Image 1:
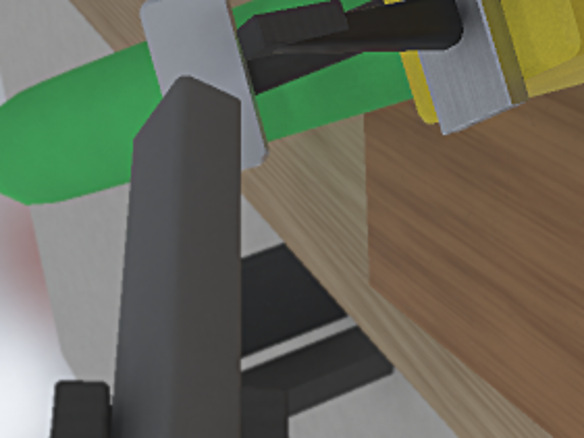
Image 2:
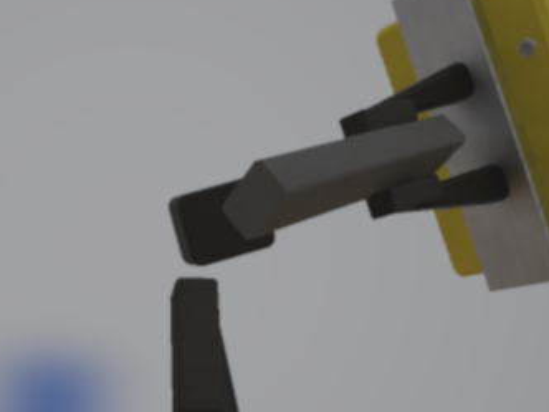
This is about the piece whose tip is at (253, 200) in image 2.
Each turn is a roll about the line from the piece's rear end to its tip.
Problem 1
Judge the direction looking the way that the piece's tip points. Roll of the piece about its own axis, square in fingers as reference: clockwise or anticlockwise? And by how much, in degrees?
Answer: 27° clockwise
